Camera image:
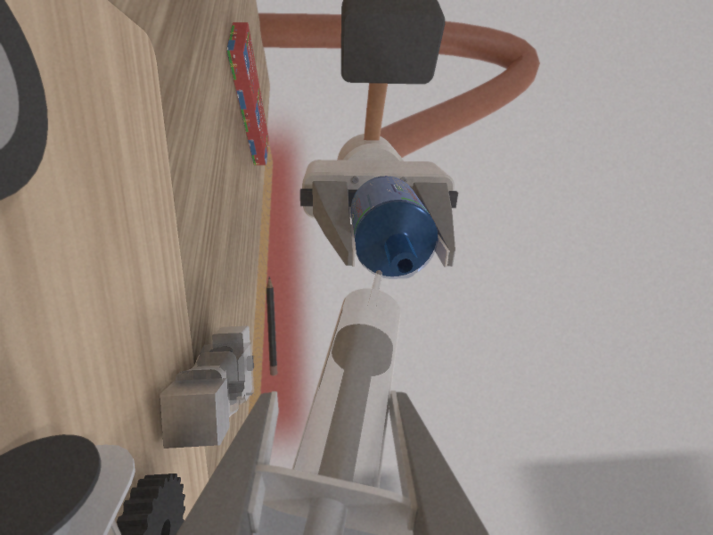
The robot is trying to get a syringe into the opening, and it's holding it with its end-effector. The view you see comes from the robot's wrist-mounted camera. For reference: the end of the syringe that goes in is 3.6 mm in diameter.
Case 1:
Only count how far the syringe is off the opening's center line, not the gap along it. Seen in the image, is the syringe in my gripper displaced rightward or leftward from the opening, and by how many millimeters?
Leftward, 12 mm

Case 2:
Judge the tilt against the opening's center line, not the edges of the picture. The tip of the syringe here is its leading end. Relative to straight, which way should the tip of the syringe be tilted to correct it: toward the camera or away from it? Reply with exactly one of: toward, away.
away

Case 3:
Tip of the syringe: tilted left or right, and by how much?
Right by 15.9°

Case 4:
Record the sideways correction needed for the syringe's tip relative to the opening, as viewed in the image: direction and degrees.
Left, 15.9°

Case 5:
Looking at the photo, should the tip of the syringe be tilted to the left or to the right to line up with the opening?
To the left.
